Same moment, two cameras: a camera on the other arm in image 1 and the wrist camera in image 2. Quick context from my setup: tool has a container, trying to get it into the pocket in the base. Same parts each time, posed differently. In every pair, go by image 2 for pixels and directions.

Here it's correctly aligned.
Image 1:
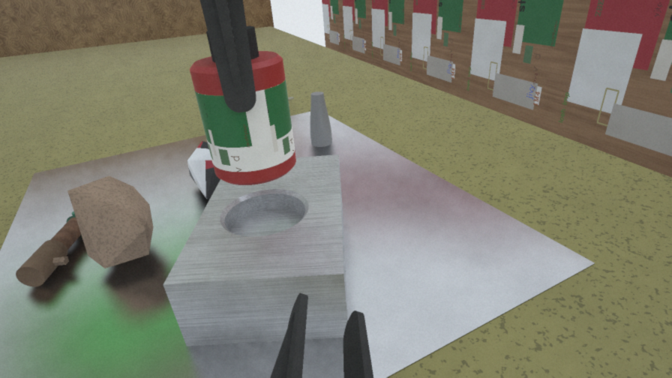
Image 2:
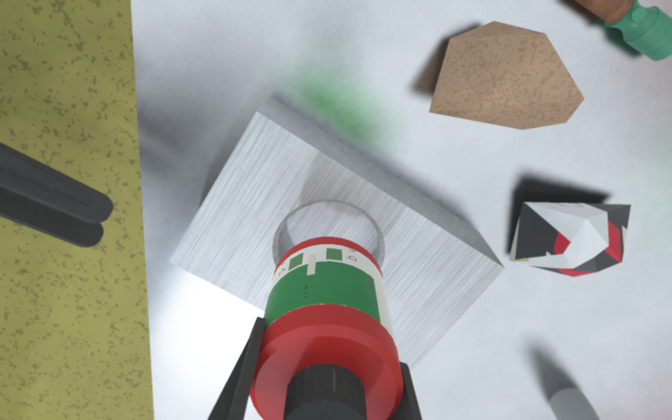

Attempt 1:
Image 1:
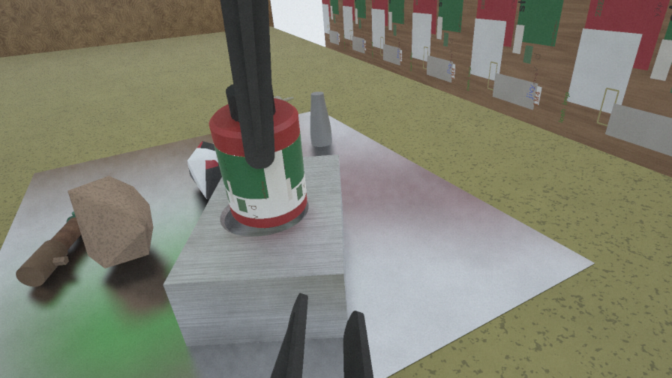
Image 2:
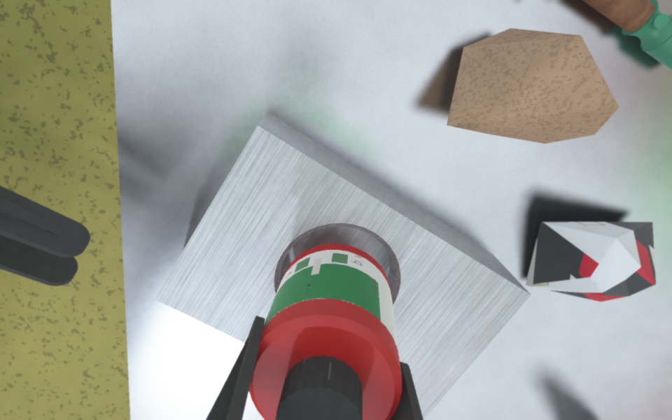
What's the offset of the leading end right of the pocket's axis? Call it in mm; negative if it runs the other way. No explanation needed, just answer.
-1.3

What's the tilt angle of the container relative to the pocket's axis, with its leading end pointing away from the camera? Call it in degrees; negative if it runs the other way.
+3

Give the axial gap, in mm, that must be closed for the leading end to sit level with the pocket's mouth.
2.5 mm

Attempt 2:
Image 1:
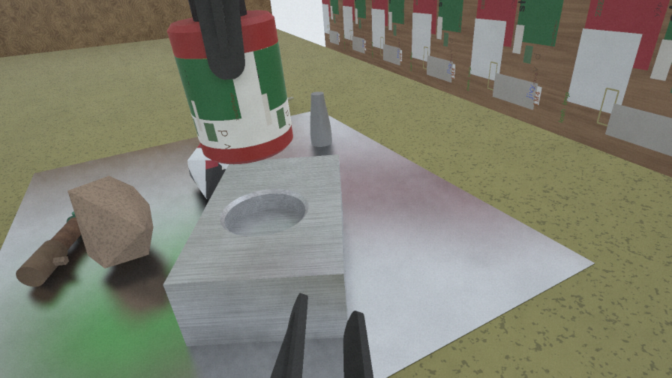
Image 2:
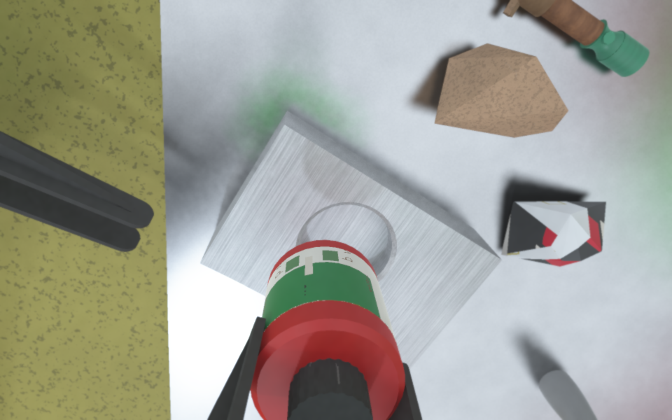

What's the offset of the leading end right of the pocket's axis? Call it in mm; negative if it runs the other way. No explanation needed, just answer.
-12.0

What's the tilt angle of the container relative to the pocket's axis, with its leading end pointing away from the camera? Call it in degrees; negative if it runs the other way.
+2

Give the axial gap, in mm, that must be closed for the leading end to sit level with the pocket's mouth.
43.4 mm

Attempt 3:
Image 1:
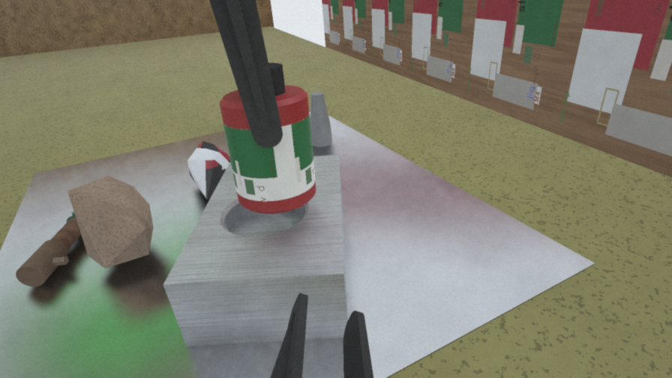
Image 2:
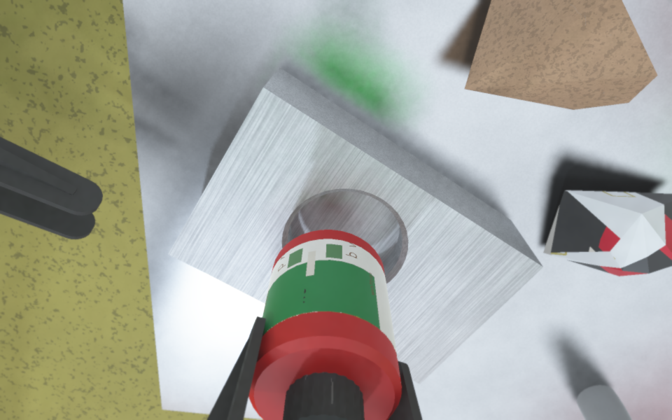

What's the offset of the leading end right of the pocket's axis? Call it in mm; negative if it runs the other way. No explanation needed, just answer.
-5.6

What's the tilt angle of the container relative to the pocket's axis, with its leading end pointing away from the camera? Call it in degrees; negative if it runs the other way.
-2

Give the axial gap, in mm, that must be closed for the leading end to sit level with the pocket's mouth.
9.2 mm
